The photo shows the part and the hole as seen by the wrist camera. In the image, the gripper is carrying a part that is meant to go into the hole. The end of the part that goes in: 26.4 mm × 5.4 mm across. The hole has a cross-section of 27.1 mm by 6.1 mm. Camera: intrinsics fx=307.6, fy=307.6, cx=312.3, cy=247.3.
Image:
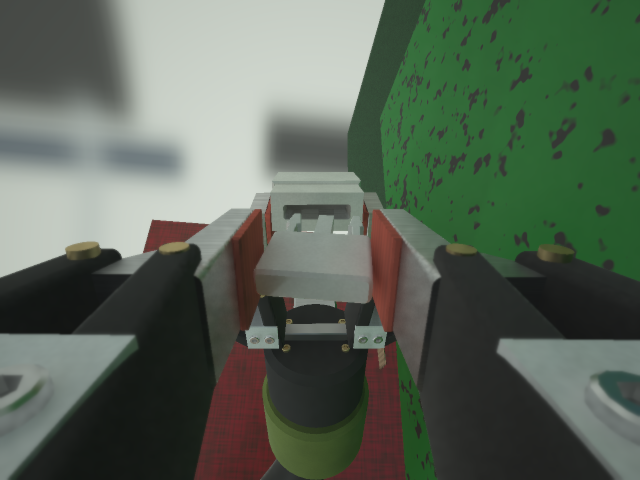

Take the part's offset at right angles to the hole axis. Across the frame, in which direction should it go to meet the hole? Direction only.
left
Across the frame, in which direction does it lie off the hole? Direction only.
right
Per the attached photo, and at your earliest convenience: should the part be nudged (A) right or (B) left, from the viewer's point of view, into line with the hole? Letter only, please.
B
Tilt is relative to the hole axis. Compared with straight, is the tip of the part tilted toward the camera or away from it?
The tip is tilted 7° toward the camera.
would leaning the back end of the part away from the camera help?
no
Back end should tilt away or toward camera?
toward
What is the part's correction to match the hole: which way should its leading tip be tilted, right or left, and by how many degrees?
Left, 9 degrees
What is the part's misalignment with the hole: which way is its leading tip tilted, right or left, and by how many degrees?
Right, 9 degrees
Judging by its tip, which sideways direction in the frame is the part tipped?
Right
